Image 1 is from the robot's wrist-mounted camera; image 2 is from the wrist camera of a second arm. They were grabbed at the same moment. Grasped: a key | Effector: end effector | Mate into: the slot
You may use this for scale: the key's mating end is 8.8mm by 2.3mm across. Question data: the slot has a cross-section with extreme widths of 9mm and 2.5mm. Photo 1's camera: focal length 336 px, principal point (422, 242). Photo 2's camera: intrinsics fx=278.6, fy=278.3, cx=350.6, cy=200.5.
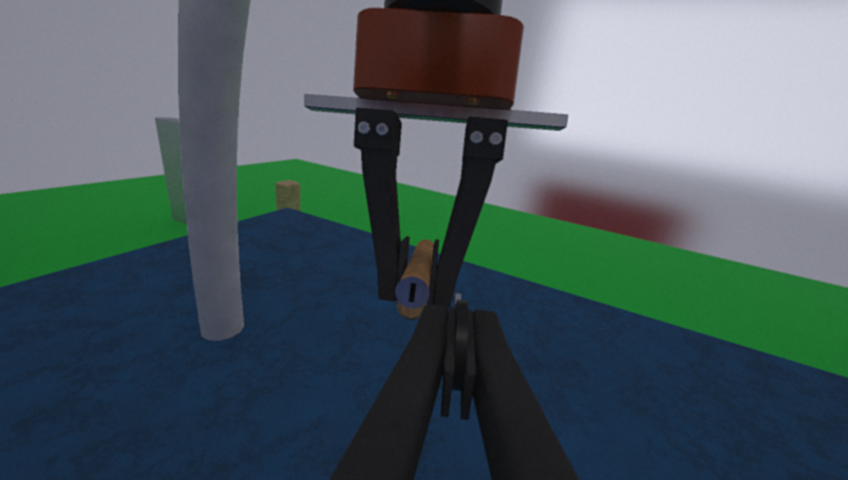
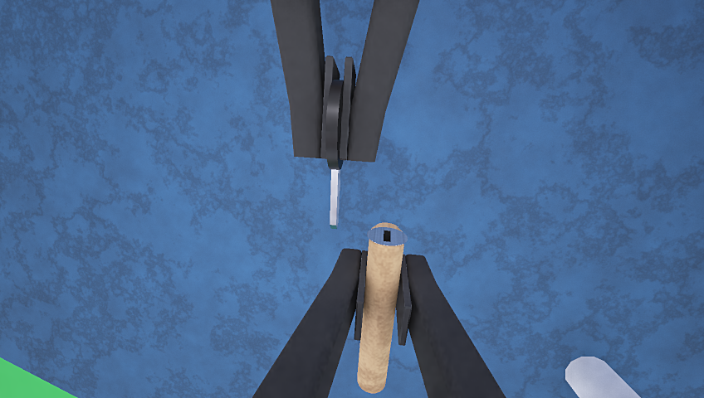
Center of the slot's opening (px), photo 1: (412, 292)
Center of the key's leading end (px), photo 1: (457, 300)
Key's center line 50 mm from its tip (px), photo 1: (459, 368)
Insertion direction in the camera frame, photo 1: [0.09, -0.23, 0.97]
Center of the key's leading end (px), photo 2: (334, 227)
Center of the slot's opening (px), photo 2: (387, 235)
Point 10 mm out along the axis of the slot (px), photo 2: (389, 210)
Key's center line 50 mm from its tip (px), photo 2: (339, 80)
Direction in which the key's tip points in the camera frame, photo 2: [-0.05, 0.93, 0.35]
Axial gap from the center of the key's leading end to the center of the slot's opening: 1.2 mm
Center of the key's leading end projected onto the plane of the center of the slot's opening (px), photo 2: (334, 230)
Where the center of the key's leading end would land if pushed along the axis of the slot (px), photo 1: (456, 299)

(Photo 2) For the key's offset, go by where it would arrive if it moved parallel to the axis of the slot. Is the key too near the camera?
No

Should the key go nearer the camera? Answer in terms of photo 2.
Yes

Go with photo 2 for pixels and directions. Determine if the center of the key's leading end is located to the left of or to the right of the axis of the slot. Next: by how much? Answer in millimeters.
Left, 19.4 mm

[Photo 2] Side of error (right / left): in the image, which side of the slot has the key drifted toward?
Left

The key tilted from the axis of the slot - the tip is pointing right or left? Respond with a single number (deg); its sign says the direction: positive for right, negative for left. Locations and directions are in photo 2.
0

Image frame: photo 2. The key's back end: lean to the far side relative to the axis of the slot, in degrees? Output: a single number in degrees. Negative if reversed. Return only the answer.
-1
